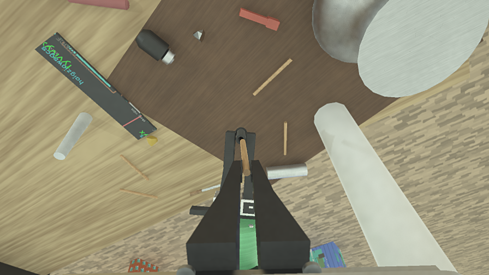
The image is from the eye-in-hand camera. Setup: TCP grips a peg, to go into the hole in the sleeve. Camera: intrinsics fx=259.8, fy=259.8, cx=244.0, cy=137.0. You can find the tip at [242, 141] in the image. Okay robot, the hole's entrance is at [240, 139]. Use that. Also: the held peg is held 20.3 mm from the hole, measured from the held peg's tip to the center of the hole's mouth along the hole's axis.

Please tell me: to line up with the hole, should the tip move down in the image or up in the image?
Down
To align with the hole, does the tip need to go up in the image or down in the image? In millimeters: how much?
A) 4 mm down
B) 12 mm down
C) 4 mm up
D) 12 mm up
A
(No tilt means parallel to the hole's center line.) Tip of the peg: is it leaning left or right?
Left.
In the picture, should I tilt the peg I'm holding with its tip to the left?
No
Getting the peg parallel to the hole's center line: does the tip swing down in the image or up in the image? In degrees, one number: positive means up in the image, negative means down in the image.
+0.2
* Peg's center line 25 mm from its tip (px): [243, 150]
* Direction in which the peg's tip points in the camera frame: [-0.04, -0.26, 0.97]
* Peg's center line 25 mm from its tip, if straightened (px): [242, 150]
